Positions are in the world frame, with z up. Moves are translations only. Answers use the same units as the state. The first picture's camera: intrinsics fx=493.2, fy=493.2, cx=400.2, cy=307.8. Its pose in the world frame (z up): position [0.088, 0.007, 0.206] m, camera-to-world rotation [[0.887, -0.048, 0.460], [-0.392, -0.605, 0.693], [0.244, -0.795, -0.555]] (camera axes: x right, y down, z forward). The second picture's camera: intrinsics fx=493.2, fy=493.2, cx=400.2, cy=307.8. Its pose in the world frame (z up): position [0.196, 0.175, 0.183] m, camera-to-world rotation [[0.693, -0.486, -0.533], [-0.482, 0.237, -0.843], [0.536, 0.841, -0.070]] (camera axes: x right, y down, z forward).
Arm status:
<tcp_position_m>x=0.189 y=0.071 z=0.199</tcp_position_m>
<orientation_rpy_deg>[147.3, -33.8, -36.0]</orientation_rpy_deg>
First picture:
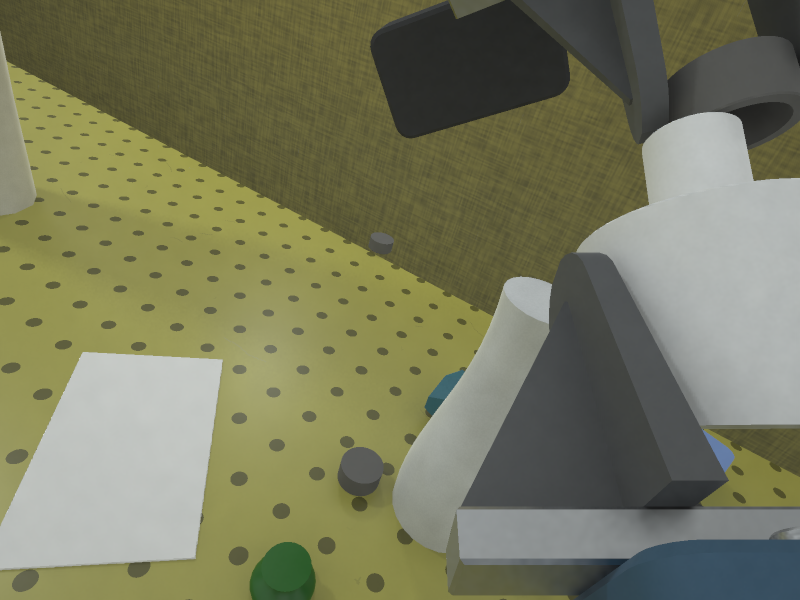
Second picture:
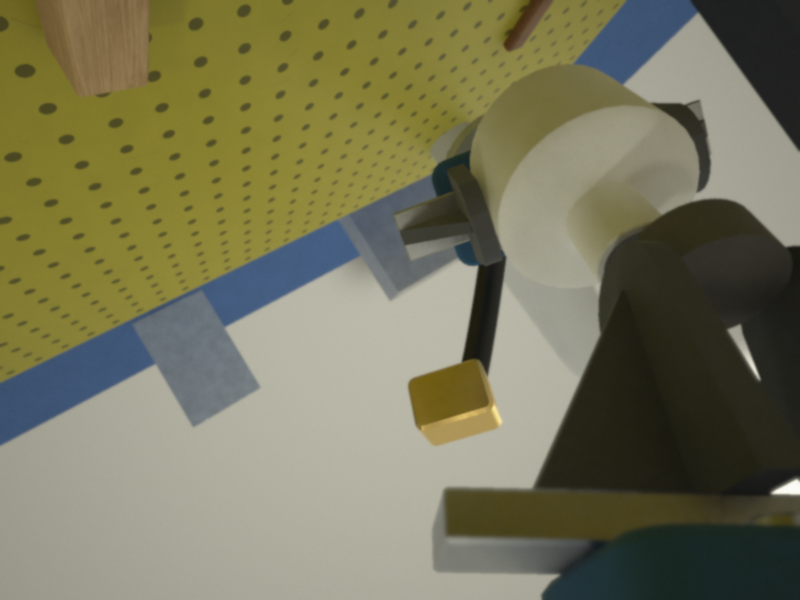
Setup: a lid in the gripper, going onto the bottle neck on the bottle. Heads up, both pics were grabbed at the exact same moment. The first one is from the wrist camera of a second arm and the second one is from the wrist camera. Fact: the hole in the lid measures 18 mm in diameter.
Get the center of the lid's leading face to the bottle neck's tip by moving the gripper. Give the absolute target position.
x=0.182 y=0.074 z=0.196

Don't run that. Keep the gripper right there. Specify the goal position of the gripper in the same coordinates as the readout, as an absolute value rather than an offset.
x=0.189 y=0.071 z=0.199

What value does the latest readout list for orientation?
[147.3, -33.8, -36.0]
